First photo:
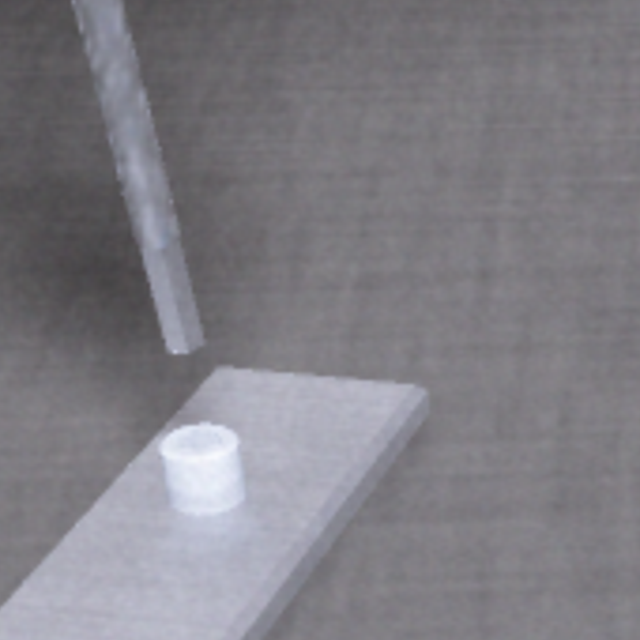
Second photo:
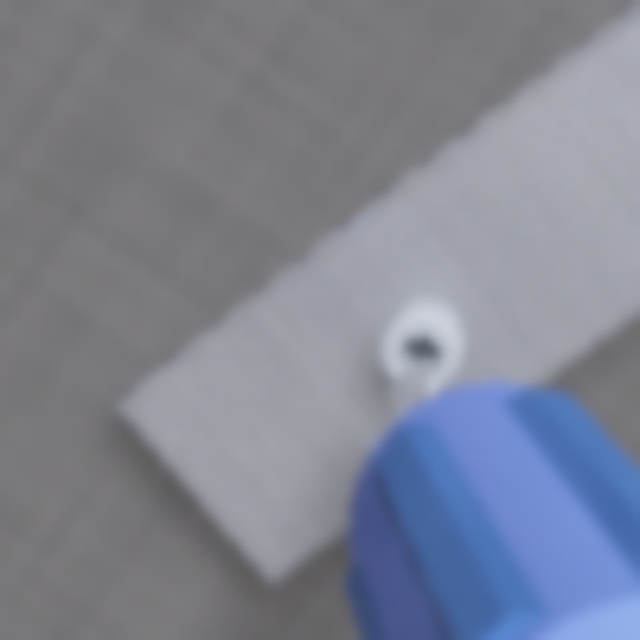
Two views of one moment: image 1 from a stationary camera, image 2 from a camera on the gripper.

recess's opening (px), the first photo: (198, 439)
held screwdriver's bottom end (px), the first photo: (185, 343)
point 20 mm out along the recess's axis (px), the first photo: (161, 202)
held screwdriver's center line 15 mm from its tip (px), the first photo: (143, 180)
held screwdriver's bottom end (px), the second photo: (410, 390)
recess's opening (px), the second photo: (420, 354)
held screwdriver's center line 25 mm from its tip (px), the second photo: (447, 451)
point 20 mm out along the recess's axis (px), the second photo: (406, 434)
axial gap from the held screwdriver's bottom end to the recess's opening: 8.1 mm
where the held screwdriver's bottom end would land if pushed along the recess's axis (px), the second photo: (416, 359)
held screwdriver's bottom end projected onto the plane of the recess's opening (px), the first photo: (199, 436)

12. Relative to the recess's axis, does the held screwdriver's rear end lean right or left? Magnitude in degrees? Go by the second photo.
7.2° right

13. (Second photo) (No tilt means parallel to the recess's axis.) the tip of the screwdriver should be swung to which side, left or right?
right

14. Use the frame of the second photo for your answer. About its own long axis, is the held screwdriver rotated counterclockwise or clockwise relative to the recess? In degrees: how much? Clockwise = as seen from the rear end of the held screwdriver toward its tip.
Unclear from this view: probably between 9.0° clockwise and 27.0° counterclockwise. I'd look again from closer, or from another side.

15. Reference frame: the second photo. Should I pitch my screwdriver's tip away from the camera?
No.

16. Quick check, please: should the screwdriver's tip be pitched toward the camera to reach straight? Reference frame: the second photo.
Yes
